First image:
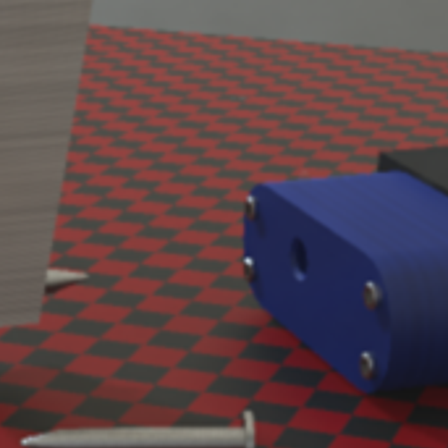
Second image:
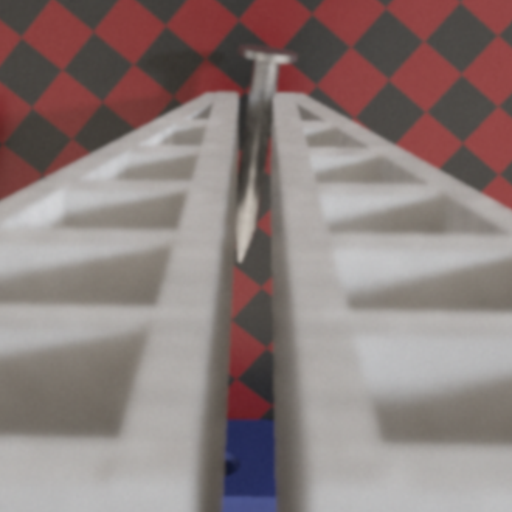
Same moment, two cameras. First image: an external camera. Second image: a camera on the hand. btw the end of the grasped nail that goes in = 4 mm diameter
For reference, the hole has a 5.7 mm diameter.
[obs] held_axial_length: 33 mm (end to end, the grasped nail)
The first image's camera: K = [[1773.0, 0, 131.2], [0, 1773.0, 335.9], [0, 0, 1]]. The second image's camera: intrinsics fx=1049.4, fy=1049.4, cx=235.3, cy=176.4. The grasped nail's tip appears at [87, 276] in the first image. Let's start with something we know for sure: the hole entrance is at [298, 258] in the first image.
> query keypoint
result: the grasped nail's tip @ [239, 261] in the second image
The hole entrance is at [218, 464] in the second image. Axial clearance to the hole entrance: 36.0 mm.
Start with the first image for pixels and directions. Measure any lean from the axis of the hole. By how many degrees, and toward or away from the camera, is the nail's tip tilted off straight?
8 degrees, toward the camera.
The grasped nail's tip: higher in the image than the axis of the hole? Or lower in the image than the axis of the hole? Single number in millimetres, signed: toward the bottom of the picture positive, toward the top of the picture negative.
-0.5
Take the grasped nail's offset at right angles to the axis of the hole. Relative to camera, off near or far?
Far
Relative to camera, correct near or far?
Near
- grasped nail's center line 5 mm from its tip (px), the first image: [57, 280]
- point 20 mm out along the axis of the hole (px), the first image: [186, 269]
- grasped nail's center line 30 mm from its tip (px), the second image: [265, 69]
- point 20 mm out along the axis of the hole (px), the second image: [218, 355]
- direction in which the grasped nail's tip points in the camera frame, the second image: [-0.13, 0.96, 0.25]
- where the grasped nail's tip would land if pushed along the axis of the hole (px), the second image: [237, 462]
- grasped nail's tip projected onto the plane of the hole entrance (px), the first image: [291, 256]
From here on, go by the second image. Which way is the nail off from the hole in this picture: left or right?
right
